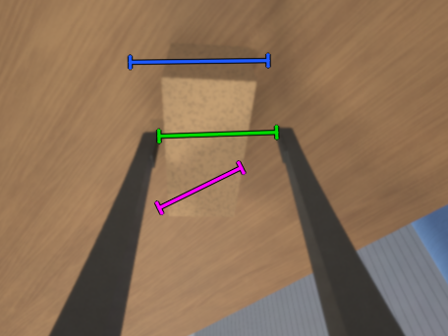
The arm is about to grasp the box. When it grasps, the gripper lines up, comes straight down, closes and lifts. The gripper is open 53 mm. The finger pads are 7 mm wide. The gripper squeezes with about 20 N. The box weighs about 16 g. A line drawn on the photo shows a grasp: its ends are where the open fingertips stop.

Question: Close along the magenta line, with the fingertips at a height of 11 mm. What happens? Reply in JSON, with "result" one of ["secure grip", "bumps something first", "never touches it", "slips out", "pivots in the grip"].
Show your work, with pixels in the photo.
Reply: Open fingertips: [159, 207] and [241, 167]
Way in: clear.
The fingers overlap it by 16 mm from their tips.
They meet a corner or a slope.
That's too steep for friction to hold.
Answer: {"result": "slips out"}
